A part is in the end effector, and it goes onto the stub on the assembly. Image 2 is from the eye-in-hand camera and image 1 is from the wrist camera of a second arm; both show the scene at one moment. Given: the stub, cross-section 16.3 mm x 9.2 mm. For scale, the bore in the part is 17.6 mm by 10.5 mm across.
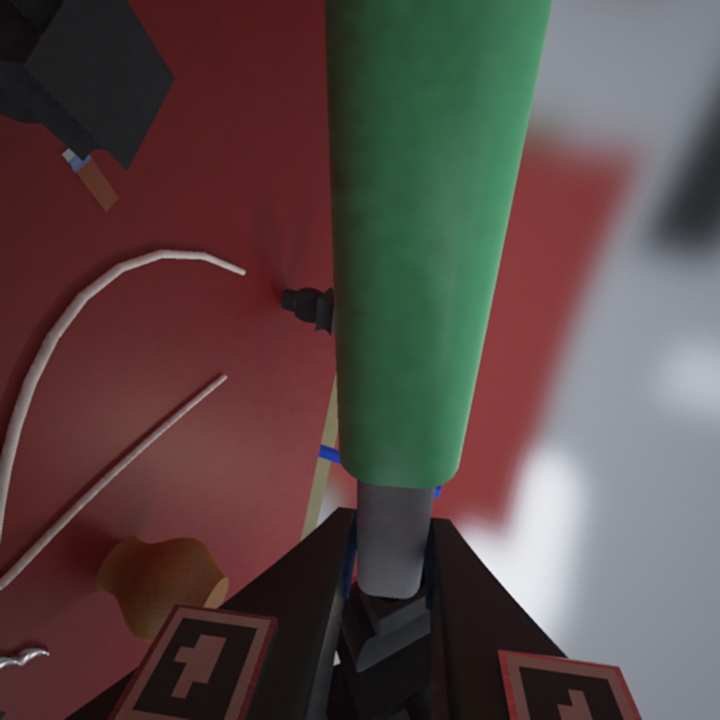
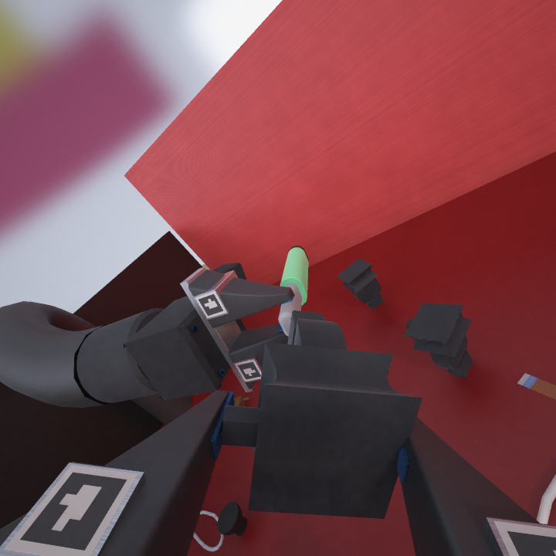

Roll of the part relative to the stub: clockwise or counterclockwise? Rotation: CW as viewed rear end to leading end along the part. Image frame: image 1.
Clockwise

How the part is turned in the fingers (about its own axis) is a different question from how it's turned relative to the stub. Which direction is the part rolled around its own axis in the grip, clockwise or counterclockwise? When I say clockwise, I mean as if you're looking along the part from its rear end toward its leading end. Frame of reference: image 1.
Clockwise

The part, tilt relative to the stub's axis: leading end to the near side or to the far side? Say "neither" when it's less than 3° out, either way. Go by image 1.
Near side

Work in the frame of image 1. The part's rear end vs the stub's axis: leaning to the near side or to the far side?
Far side

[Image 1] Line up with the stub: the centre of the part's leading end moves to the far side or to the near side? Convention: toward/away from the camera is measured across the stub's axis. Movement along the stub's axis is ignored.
Near side
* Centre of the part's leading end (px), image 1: [400, 578]
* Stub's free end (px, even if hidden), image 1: [387, 582]
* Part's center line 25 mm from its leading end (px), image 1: [396, 608]
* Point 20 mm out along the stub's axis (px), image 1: [384, 619]
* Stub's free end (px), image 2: [288, 326]
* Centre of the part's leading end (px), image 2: [304, 332]
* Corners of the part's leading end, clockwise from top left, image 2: [292, 309], [323, 312], [316, 353], [286, 350]
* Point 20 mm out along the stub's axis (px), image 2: [286, 347]
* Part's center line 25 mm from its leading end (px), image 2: [310, 361]
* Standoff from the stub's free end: 19 mm
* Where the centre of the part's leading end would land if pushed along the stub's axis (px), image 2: [305, 314]
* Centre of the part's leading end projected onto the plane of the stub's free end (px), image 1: [404, 543]
